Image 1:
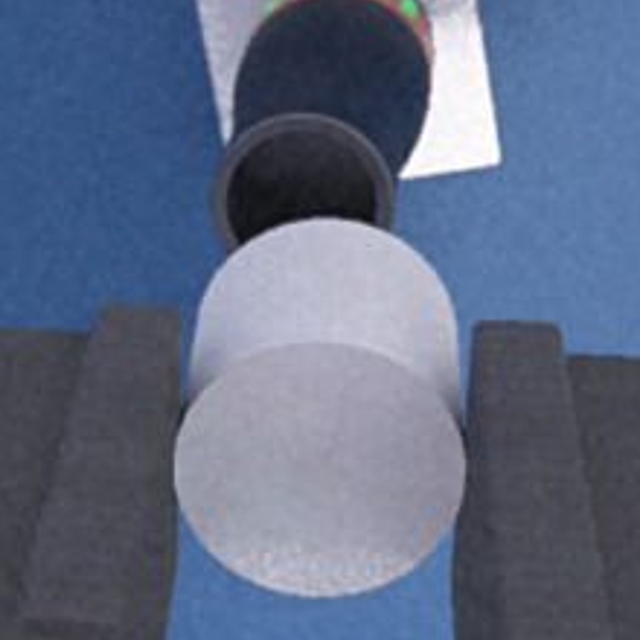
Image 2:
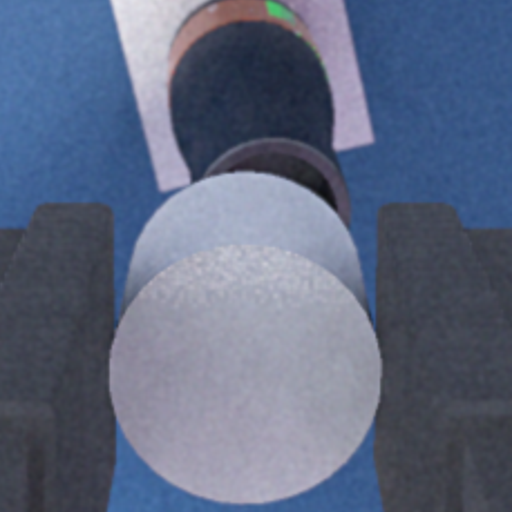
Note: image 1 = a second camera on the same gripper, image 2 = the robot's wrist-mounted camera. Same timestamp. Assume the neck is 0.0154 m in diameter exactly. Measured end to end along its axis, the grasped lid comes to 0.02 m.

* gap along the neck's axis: 23 mm
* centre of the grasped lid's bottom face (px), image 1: (325, 338)
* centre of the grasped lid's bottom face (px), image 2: (245, 283)
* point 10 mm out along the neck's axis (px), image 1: (290, 242)
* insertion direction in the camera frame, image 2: [-0.05, -0.24, 0.97]
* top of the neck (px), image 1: (301, 205)
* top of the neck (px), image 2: (272, 214)
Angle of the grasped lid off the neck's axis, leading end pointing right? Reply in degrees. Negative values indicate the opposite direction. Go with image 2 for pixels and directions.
+2
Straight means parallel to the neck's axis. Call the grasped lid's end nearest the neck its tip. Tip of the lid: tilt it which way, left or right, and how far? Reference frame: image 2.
2° to the left
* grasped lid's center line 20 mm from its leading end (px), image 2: (245, 373)
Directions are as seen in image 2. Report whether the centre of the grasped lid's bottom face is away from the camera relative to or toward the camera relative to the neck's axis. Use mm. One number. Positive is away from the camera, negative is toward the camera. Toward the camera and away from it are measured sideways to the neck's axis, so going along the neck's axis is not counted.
-3
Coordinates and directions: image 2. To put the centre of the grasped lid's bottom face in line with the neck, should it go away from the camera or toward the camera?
away
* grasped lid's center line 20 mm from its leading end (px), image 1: (318, 469)
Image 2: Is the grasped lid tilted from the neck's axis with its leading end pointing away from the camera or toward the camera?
away
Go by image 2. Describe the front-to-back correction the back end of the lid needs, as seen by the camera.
Leaning away from the camera
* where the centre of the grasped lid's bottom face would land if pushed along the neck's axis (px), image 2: (232, 187)
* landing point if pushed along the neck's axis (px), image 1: (345, 240)
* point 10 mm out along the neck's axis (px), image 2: (279, 253)
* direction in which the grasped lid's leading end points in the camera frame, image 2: [0.00, -0.16, 0.99]
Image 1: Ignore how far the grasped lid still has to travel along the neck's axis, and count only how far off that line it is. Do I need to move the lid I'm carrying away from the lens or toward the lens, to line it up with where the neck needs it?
I need to move it toward the lens.
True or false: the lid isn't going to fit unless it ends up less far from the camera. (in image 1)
True
